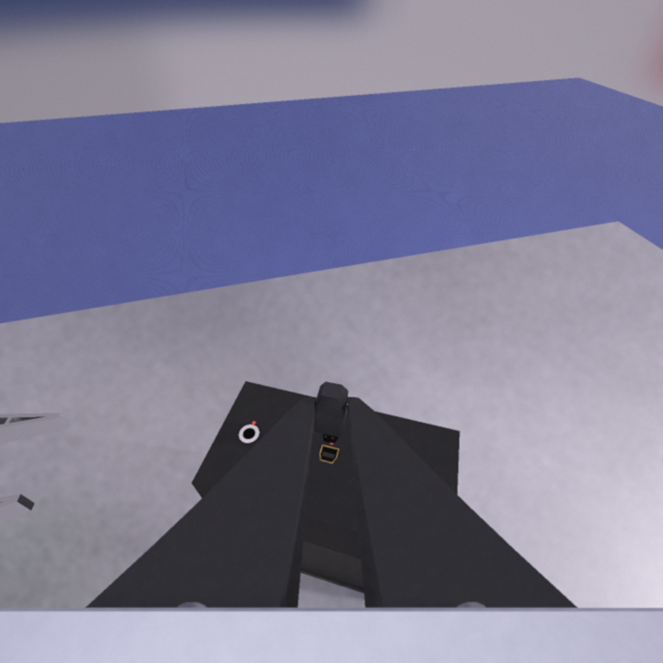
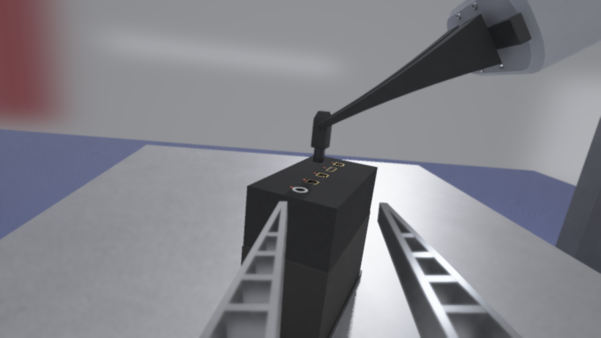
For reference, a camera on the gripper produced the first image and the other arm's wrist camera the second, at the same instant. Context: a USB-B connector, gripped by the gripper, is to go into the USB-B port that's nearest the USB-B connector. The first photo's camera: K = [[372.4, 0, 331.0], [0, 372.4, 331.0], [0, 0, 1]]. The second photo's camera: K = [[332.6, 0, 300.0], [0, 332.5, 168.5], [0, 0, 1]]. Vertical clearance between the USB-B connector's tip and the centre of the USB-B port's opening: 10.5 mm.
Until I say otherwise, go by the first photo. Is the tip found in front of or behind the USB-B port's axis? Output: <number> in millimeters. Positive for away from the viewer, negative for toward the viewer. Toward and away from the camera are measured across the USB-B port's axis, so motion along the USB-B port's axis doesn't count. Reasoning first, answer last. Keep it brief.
The first photo: tip at (330, 436), USB-B port at (328, 454)
The second photo: tip at (318, 161), USB-B port at (322, 175)
Let g be the gap along the axis, d the offset away from the first photo's camera, and s the offset to the right in the first photo
s ≈ 1.1 mm
In the first photo it looks 8.7 mm out along the axis: 0.43 g + 0.9 d - 0.01 s = 8.7
In the second photo it looks 10.4 mm out along the axis: 0.96 g + 0.01 d + 0.28 s = 10.4
Solving: g = 10.5 mm, d = 4.7 mm
Answer: +4.7
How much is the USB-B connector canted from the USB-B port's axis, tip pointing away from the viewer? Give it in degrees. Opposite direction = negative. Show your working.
If it were straight, the USB-B connector would be seen about 28° from end-on
It's seen about 29° from end-on
Its back end leans 29 - 28 = 1° away from the viewer, so its tip points toward the viewer
Answer: -1
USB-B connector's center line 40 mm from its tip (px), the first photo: (332, 390)
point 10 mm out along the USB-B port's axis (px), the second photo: (324, 163)
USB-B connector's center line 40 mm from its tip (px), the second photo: (323, 112)
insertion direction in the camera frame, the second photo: [-0.11, 0.96, 0.27]
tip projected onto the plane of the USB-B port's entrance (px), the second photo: (317, 174)
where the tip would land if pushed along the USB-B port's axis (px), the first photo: (330, 446)
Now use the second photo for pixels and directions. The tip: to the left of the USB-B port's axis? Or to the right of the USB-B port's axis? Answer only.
left
